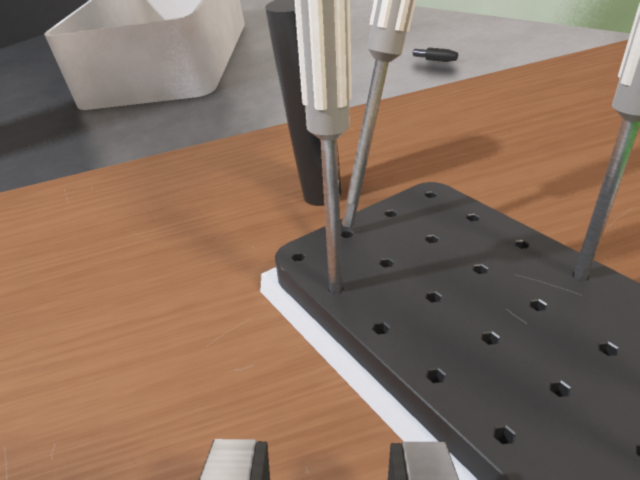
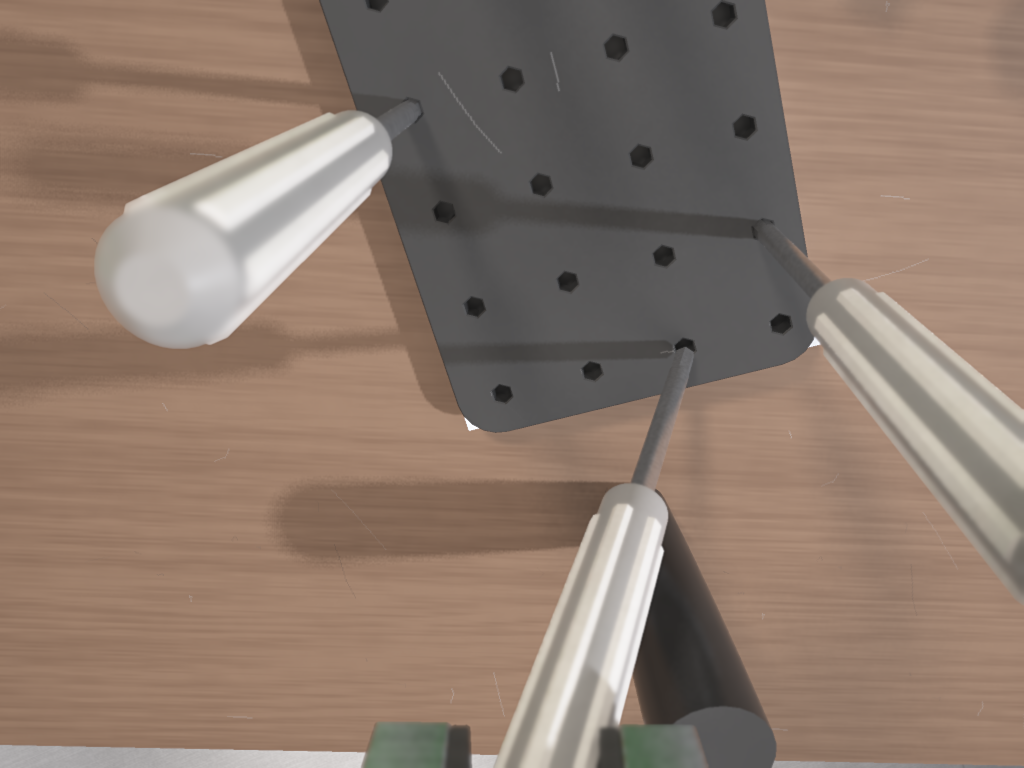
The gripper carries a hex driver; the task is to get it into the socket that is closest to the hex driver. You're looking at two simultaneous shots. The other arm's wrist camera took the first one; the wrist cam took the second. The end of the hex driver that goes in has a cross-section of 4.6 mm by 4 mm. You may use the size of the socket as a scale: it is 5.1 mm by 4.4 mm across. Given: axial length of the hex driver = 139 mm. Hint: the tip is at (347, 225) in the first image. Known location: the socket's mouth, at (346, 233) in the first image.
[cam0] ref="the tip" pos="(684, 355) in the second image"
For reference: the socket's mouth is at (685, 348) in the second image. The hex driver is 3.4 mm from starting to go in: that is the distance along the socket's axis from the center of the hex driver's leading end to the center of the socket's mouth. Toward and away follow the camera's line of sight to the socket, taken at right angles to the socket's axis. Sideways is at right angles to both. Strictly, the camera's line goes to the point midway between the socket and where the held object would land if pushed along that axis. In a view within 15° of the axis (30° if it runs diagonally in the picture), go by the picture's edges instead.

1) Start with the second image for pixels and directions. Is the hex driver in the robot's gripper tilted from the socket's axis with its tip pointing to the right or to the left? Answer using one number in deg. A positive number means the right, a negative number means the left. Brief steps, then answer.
Tip at (684, 355)
50 mm back along its center line: (648, 468)
If it were straight, that would be at (722, 454)
The difference has a component of 75.2 px to the left
At about 5.52 px/mm, that's 75.2 / 5.52 = 13.6 mm
Its tail end leans asin(13.6 / 50) = 16° that way, so its tip points to the right
Final answer: +16

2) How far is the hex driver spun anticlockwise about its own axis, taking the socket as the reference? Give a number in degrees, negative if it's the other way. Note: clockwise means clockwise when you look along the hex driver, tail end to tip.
-16

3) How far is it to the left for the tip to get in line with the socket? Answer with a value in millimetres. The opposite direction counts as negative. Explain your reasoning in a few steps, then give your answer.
Tip at (684, 355), socket at (685, 348)
Gap along the axis ≈ 3.4 mm
Pushed straight in, it lands at (682, 349)
Its miss has a component of 2.5 px to the left
Scale that way ≈ 4.31 px/mm
Offset = 2.5 / 4.31 = 0.6 mm
Final answer: -0.6

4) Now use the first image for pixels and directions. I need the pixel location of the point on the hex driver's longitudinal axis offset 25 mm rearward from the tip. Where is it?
(360, 164)

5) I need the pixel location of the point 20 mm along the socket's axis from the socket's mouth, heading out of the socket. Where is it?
(345, 189)

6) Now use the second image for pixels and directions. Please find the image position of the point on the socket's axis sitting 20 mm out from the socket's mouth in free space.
(697, 381)

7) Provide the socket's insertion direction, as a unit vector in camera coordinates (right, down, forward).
[0.04, -0.39, 0.92]

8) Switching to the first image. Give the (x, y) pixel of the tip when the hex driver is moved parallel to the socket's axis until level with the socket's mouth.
(347, 233)
